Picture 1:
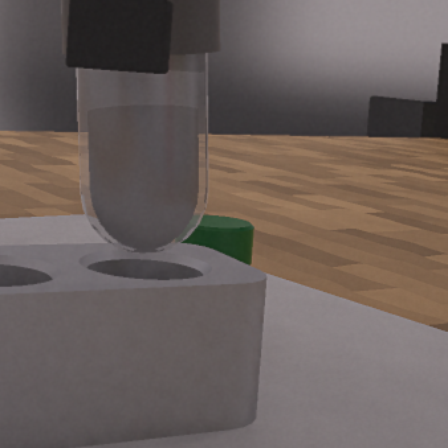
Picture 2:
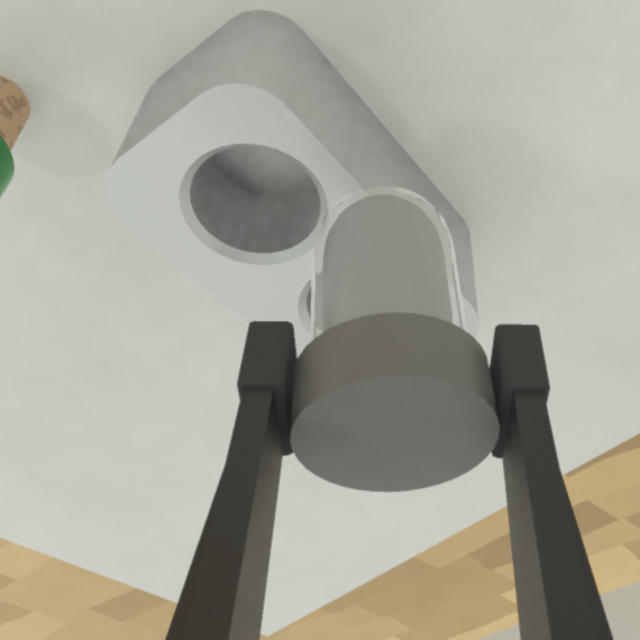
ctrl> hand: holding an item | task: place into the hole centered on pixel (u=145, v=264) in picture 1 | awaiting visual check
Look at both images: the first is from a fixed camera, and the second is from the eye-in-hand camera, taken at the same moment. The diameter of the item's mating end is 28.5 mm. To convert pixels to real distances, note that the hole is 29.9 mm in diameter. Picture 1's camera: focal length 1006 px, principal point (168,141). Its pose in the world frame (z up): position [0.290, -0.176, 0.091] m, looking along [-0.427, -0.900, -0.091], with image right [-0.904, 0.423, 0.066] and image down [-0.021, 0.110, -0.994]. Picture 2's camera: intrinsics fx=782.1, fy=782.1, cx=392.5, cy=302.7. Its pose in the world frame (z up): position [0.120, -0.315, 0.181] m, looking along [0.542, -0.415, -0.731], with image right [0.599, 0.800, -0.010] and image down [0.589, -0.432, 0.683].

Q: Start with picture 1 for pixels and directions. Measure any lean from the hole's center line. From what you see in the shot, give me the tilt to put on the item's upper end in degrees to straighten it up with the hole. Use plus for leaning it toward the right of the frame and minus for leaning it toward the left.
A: 5°
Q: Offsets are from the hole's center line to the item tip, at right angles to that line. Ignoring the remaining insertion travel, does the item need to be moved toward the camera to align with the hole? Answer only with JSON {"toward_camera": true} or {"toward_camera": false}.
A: {"toward_camera": false}
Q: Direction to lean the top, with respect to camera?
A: Away from the camera.
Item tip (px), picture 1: (145,251)
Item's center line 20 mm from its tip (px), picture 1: (143,162)
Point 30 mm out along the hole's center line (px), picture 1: (153,146)
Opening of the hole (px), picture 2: (254,208)
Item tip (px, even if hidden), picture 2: (380,211)
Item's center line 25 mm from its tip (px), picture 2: (386,296)
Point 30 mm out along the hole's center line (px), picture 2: (233,297)
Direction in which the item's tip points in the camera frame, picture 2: [-0.05, -0.73, 0.68]
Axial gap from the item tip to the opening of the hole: 9 mm
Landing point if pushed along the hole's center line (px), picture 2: (381,186)
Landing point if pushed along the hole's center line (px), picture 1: (143,292)
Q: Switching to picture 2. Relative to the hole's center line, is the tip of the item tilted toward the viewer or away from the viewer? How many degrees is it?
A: 3° toward
